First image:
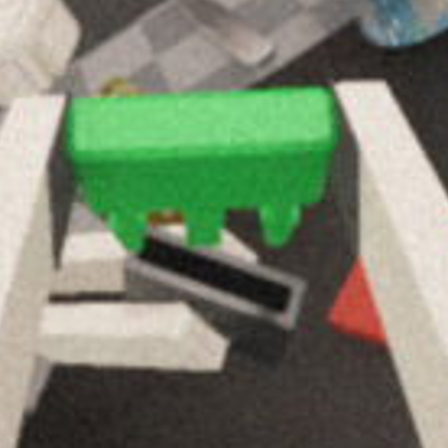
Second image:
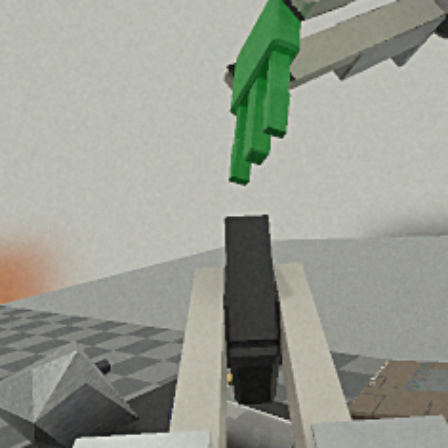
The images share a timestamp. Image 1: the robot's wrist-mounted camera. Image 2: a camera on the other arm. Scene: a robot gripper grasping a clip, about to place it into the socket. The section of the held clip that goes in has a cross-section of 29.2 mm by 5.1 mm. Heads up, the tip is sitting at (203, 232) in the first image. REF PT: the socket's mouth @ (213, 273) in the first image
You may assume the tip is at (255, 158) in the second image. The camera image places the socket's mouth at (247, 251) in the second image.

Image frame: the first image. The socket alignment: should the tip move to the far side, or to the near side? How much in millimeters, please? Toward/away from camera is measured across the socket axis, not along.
far side, 2.8 mm
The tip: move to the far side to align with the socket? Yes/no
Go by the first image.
yes
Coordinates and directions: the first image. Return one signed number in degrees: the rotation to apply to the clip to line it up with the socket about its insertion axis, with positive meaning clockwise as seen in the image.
23
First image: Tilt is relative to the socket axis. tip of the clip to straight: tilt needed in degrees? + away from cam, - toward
-7°
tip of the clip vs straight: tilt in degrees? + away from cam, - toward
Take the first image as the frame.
+7°
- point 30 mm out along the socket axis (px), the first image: (221, 203)
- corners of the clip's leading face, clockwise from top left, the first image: (123, 220), (282, 213), (284, 244), (123, 252)
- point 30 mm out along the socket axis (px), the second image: (241, 146)
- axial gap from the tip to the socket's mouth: 24.8 mm
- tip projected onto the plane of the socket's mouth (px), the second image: (262, 247)
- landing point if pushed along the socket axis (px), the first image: (199, 287)
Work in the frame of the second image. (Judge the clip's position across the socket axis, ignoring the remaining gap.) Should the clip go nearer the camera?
No
